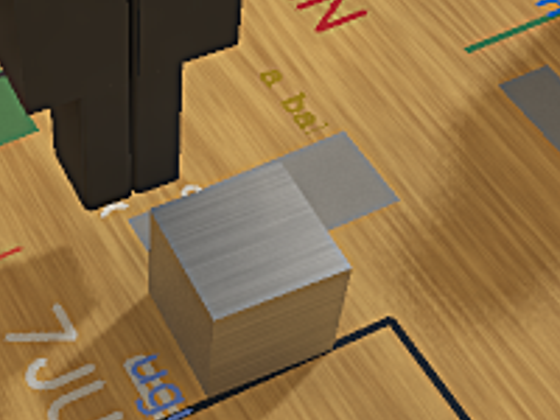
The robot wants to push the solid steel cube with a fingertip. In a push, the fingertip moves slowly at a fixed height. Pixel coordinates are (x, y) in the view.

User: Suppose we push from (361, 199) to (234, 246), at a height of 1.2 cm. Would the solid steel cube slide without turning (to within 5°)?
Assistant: No

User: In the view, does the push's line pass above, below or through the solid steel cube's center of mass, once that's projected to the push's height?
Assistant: Above it

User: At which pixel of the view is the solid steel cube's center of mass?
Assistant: (243, 280)
